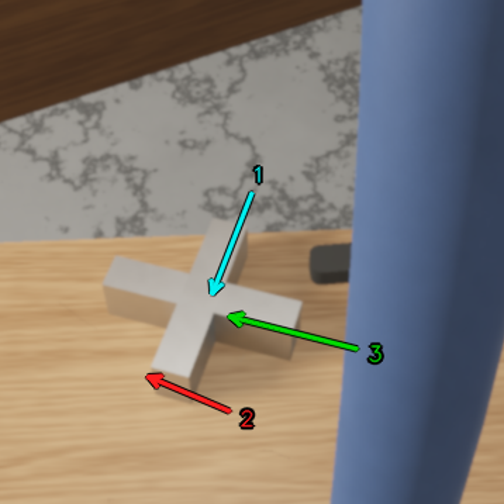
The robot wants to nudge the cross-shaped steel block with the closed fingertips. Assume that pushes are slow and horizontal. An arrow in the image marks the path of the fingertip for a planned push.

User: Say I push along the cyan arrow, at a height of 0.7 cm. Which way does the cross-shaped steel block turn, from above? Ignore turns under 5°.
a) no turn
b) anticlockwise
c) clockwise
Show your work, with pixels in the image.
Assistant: The push goes from (251, 193) to (212, 293).
In the image, it goes mostly down.
The center of mass is at (202, 308). Projected to the push's height, it's at (203, 316).
The push's line passes through the center of mass.
Pushing down, through the center of mass, slides it with almost no turn.
Answer: a
